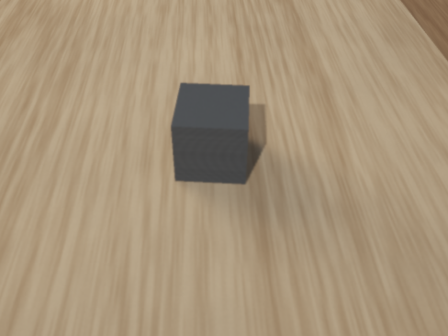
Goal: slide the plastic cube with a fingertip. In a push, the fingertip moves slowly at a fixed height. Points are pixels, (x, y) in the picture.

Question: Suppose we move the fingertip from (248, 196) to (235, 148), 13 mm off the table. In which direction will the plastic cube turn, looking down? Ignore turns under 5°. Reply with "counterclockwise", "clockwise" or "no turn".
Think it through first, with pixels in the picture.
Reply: In the picture, it goes mostly up.
The center of mass is at (212, 132).
The push's line passes right of the center of mass.
Pushing up, right of the center of mass, turns it counterclockwise.
Answer: counterclockwise
